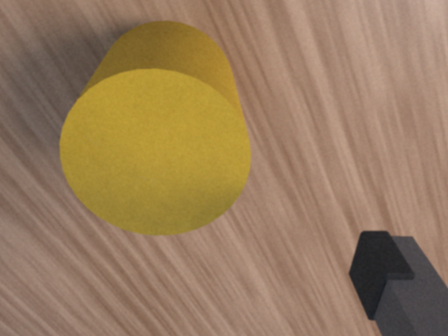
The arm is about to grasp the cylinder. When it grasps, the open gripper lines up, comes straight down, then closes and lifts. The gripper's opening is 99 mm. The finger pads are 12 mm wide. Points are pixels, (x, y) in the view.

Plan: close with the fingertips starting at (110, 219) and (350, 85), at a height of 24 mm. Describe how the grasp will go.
It slips out as the fingers close.
